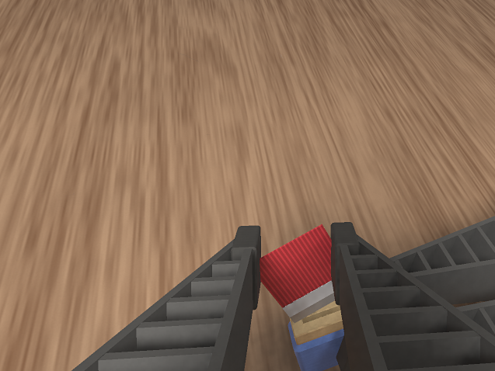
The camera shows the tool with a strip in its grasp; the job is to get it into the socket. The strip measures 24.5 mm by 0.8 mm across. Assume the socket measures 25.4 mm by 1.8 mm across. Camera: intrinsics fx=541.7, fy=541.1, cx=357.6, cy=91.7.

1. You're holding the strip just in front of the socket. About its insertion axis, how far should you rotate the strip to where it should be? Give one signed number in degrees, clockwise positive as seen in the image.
+3.0°
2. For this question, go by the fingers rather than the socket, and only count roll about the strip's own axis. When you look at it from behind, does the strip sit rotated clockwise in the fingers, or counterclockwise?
counterclockwise
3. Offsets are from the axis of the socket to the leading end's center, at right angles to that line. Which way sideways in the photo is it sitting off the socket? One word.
left
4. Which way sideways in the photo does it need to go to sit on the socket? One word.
right
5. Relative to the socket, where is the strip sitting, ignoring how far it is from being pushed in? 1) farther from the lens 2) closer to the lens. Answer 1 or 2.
2
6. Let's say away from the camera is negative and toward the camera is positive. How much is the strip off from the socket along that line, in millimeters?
+1 mm
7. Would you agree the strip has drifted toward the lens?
Yes
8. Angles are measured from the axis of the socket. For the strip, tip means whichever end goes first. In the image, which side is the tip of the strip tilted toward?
Right
